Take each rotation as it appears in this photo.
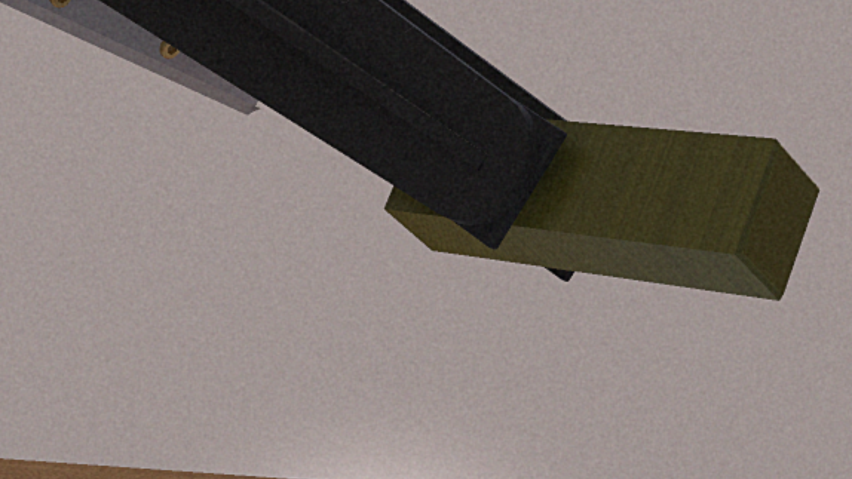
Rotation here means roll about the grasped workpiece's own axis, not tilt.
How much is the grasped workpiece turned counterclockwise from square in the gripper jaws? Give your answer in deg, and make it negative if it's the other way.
-12
